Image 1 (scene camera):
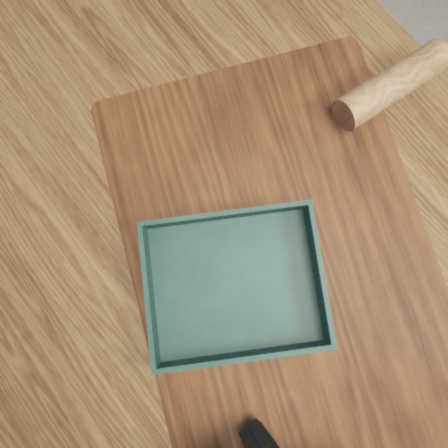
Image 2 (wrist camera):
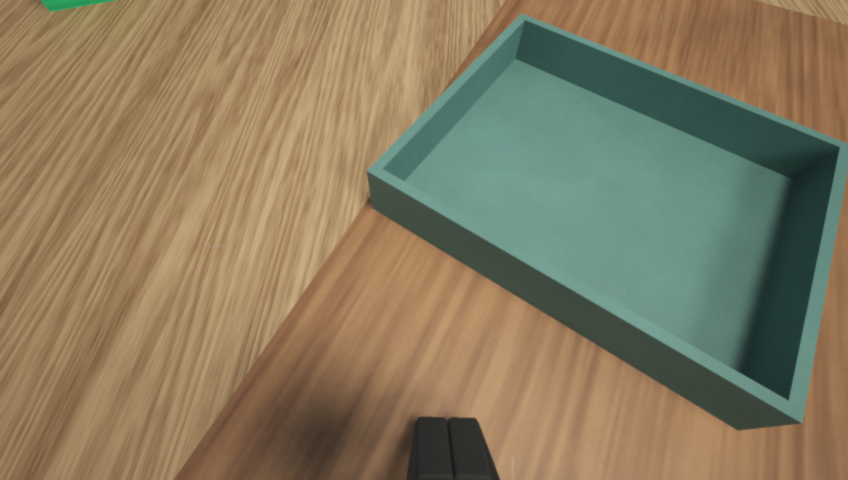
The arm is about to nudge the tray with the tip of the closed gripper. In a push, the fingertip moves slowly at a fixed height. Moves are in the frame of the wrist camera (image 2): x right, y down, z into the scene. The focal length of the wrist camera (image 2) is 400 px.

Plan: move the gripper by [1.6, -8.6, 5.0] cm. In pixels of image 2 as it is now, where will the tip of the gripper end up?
[478, 169]

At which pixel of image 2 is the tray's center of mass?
[601, 185]

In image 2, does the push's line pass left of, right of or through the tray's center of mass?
Left of it

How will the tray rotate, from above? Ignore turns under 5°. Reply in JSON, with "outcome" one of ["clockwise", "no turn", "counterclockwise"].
{"outcome": "clockwise"}
